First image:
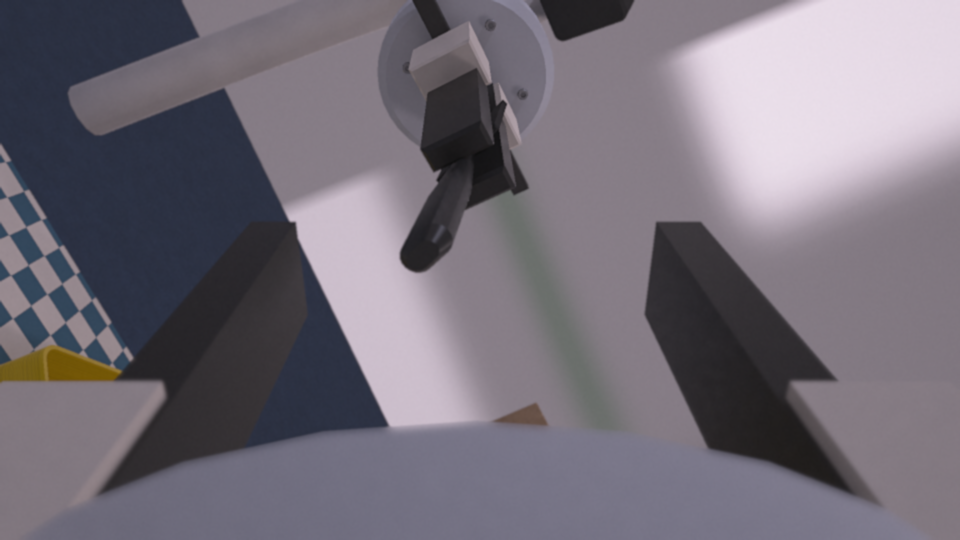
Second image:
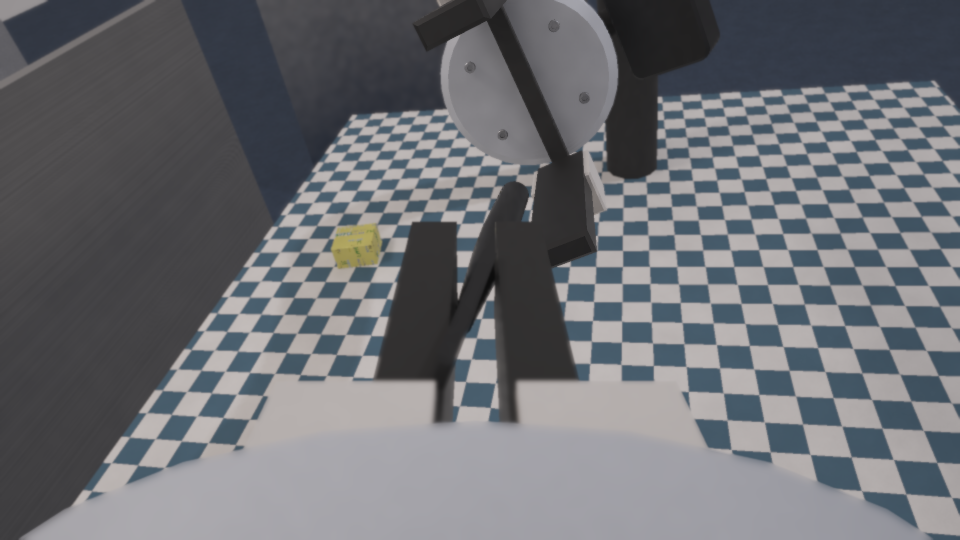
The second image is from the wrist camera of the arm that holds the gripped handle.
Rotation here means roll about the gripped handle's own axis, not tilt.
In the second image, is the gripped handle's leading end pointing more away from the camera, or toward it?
Away
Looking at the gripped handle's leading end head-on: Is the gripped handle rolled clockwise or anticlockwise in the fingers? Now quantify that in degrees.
Anticlockwise, 20°
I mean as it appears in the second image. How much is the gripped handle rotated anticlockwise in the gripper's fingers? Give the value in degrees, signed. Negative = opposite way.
-20
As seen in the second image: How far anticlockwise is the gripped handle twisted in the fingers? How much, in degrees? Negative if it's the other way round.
-20
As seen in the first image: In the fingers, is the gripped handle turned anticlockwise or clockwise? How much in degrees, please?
Anticlockwise, 20°
